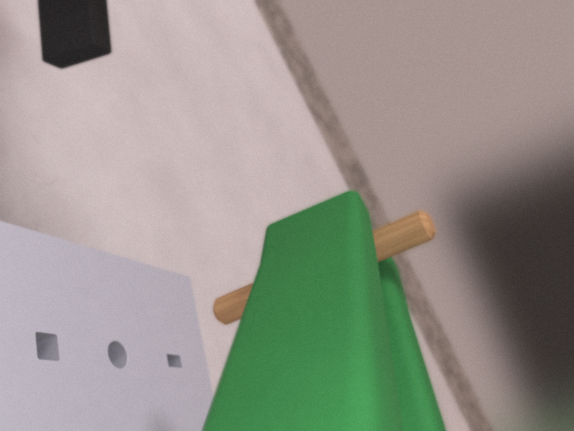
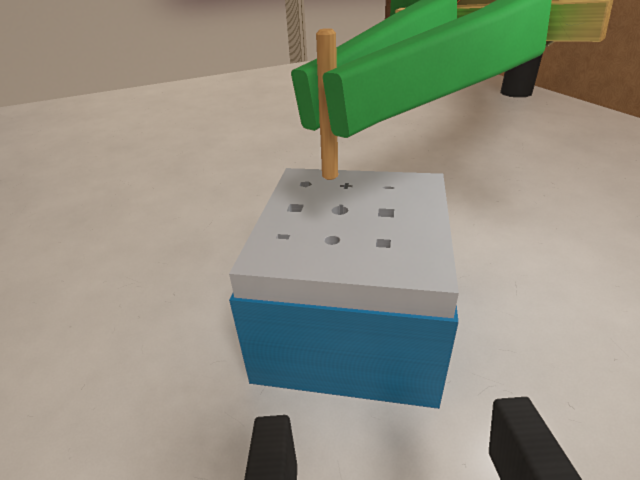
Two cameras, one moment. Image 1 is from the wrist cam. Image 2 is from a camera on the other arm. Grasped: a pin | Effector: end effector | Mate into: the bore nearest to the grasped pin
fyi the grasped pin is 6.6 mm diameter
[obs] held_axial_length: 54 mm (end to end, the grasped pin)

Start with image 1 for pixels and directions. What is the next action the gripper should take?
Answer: It's lined up and straight, so guide it straight in.
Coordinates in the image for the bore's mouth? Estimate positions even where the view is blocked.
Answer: (118, 354)
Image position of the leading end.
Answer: (218, 312)
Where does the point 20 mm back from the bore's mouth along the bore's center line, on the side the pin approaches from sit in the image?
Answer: (181, 328)
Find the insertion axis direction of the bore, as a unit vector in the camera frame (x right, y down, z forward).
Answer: [-0.85, 0.39, 0.36]
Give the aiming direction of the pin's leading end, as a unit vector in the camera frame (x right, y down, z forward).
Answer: [-0.84, 0.39, 0.36]
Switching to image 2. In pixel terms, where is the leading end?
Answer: (330, 177)
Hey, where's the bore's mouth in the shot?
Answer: (332, 239)
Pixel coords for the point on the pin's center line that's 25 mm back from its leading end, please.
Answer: (328, 116)
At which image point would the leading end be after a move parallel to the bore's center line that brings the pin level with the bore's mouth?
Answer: (332, 239)
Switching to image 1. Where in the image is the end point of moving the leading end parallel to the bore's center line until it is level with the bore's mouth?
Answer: (118, 354)
